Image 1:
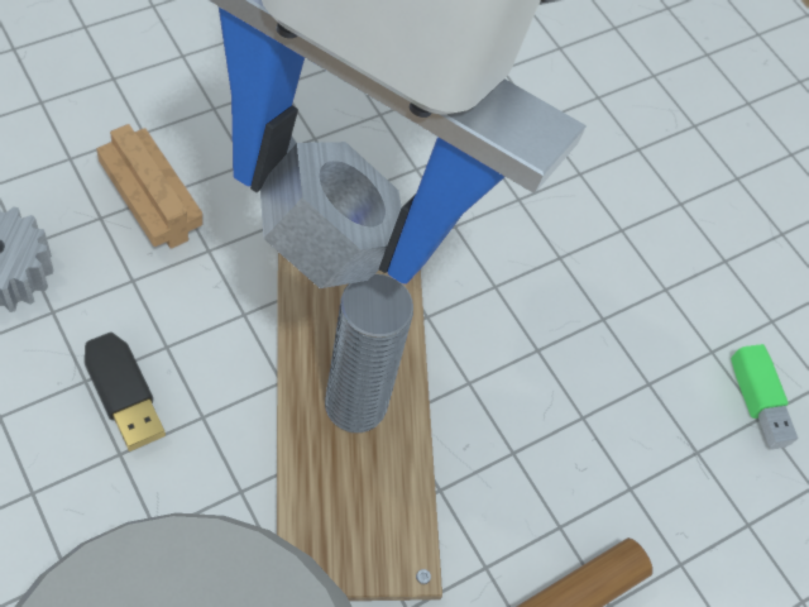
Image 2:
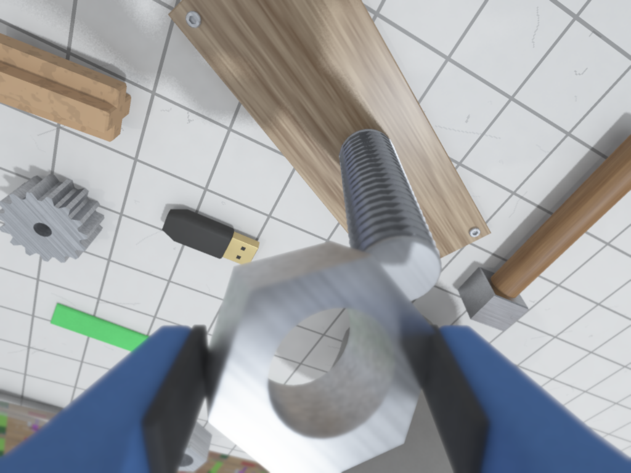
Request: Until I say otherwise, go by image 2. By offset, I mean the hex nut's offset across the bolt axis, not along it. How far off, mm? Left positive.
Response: 21.0 mm
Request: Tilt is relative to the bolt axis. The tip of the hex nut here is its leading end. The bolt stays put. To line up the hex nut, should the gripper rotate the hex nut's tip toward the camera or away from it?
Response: Rotate the tip 26° toward the camera.
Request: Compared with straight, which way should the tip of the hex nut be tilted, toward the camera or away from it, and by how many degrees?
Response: Toward the camera, 26°
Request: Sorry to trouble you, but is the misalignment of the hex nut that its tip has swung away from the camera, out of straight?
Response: Yes
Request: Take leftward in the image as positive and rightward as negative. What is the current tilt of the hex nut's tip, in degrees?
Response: 23°
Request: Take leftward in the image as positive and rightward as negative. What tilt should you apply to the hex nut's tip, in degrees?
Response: -23°
